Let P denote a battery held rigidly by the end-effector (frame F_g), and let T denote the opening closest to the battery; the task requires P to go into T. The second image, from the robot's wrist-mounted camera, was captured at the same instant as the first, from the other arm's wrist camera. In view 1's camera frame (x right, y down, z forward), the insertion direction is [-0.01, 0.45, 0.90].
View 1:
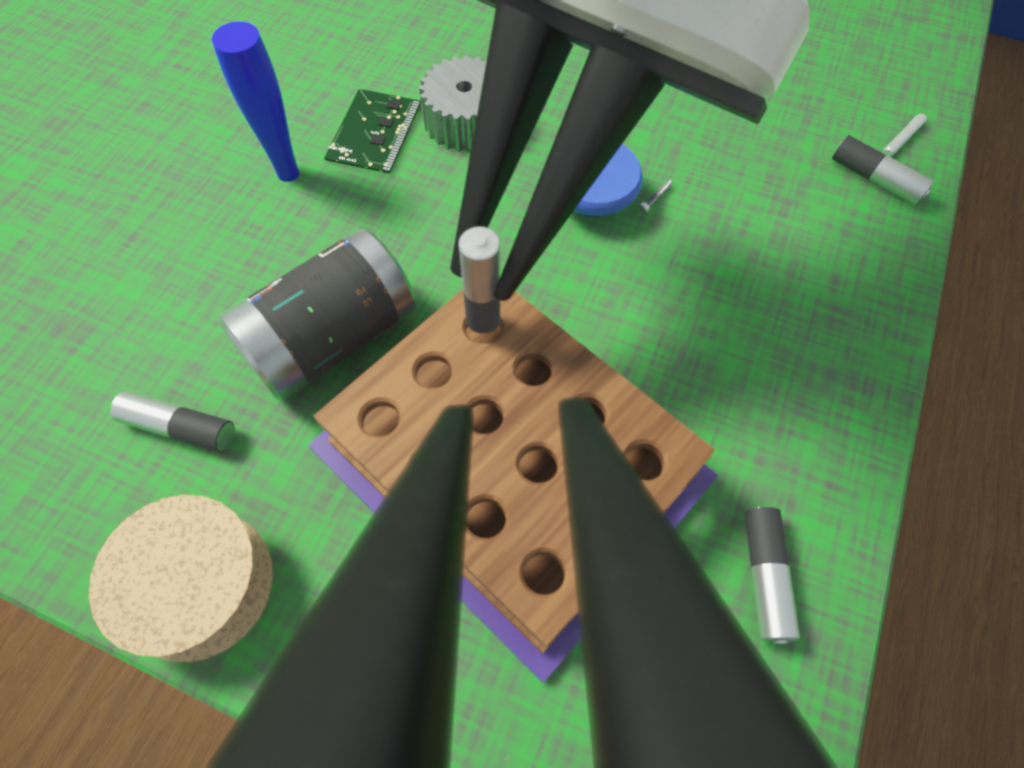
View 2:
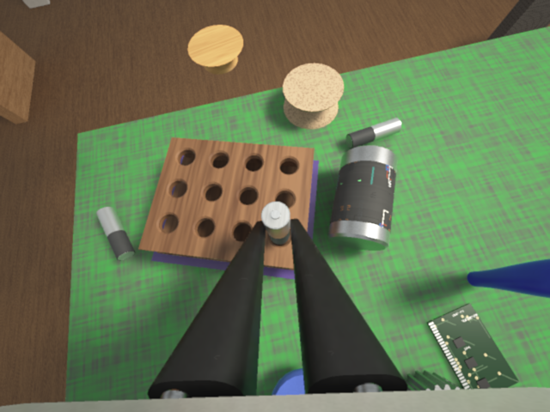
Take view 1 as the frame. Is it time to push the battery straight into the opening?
Yes. It's lined up and straight, so push it straight in.
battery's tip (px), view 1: [483, 319]
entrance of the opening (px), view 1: [483, 325]
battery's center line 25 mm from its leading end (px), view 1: [481, 284]
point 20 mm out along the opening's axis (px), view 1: [482, 299]
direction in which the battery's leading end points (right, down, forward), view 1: [-0.01, 0.45, 0.89]
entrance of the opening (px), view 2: [279, 235]
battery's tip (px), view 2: [279, 234]
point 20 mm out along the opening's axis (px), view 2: [278, 229]
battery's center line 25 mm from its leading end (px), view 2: [277, 226]
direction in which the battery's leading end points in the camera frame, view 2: [0.05, 0.28, 0.96]
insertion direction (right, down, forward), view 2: [0.06, 0.28, 0.96]
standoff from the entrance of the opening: 5.2 mm
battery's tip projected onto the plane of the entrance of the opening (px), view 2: [279, 235]
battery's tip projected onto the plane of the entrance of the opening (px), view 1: [483, 325]
